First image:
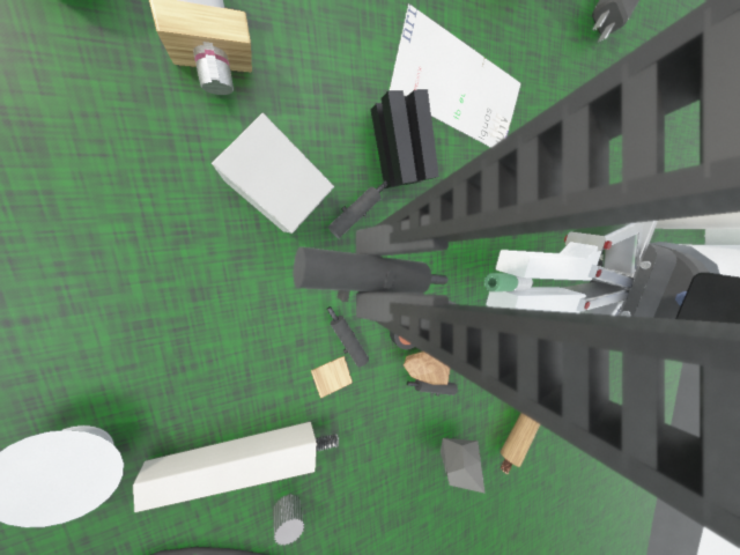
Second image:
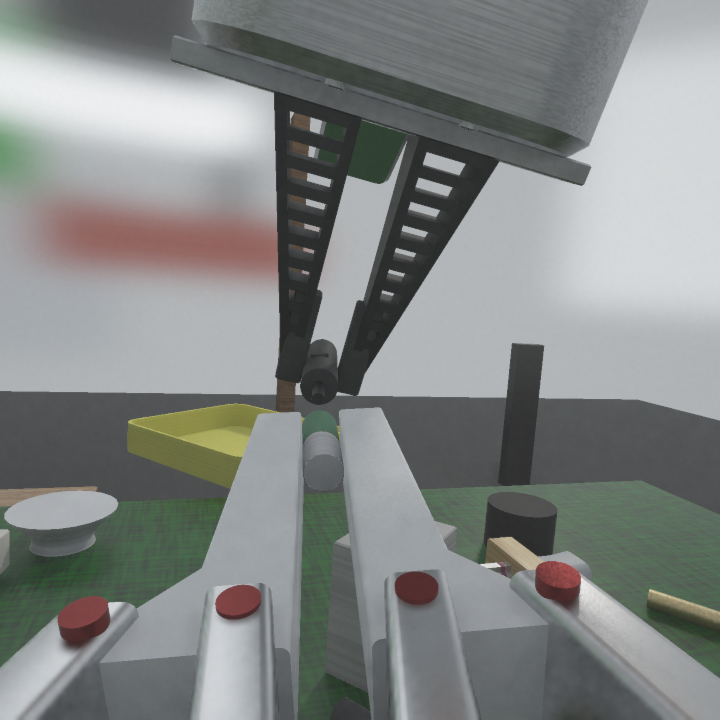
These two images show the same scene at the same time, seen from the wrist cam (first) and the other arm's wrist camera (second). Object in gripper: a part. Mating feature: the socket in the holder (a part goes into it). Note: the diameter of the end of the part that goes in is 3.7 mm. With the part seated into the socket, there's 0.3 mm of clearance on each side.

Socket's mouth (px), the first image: (491, 282)
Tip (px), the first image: (444, 280)
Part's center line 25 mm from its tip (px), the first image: (389, 275)
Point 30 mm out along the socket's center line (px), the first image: (440, 283)
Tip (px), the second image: (318, 398)
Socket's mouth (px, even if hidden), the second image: (319, 426)
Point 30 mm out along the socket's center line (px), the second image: (315, 386)
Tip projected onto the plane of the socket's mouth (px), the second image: (322, 434)
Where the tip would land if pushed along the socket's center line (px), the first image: (487, 279)

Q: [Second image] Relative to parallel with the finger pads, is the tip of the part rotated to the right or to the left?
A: Left

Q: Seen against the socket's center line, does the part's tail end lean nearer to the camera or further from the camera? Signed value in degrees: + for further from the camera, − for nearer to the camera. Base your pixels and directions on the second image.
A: 1.5

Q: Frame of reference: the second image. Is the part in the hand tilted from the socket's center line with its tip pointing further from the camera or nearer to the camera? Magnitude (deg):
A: 1.5° nearer

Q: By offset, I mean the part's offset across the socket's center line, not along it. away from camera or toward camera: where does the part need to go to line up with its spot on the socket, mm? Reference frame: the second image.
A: toward camera, 2.2 mm

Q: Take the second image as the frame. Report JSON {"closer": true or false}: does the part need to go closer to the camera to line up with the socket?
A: {"closer": true}

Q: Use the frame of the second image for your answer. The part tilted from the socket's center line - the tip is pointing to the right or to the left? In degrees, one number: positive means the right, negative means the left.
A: -3.4

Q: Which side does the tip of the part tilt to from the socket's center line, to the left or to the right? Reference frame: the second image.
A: Left

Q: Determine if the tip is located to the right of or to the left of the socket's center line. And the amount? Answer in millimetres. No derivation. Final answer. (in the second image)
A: 0.4 mm right

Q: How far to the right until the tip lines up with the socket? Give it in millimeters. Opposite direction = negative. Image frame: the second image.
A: -0.4
